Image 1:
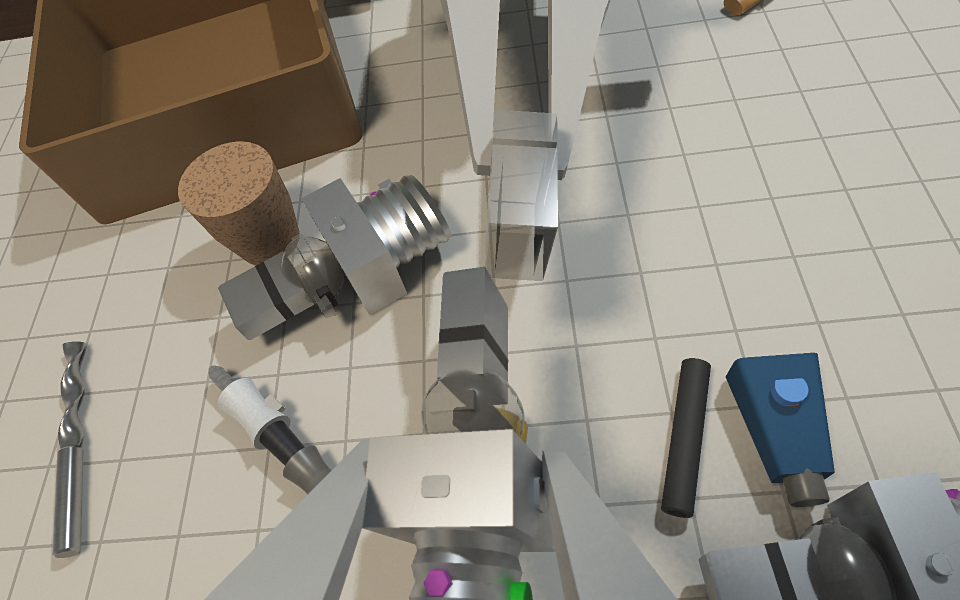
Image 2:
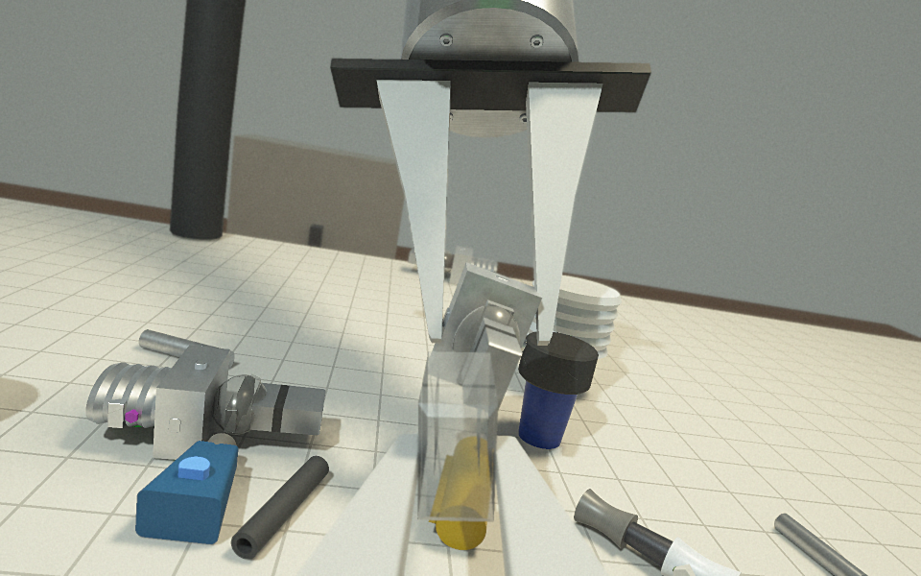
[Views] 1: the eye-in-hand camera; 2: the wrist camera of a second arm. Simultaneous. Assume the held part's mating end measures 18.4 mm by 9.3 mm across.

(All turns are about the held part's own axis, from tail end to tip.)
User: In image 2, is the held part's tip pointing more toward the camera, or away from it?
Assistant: Toward
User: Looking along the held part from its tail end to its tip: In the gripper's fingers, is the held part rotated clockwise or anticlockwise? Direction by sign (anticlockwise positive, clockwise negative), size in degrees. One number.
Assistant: 19.4
